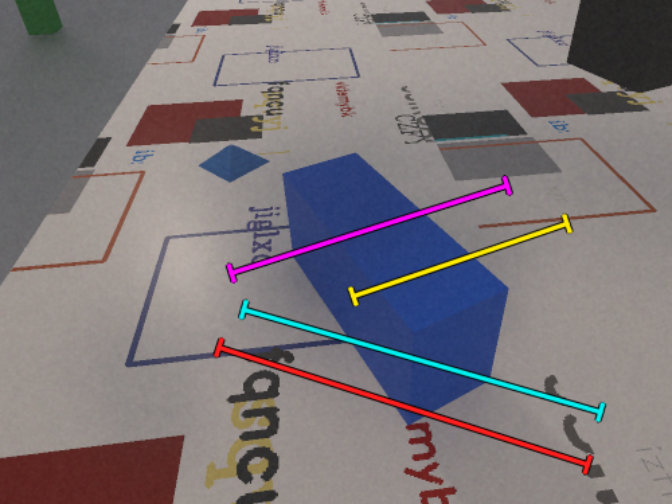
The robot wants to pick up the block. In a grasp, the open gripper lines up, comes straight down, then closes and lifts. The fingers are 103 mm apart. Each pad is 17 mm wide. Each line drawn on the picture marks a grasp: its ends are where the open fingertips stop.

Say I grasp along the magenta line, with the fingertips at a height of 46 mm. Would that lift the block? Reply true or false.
false
